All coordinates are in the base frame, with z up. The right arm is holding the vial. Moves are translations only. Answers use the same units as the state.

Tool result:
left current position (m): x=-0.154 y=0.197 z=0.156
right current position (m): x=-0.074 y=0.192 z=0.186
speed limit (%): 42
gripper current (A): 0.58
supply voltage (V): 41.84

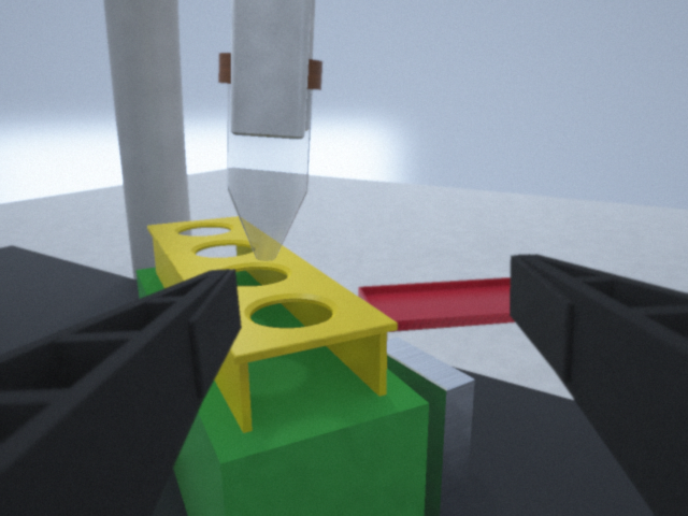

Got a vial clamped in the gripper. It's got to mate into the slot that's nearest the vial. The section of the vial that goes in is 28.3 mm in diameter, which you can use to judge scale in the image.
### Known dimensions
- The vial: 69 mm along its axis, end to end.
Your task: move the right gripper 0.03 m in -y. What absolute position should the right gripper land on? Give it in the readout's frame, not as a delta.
x=-0.074 y=0.162 z=0.186
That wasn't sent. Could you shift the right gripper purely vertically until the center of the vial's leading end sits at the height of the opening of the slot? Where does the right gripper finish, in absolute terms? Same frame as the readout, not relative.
x=-0.074 y=0.192 z=0.165
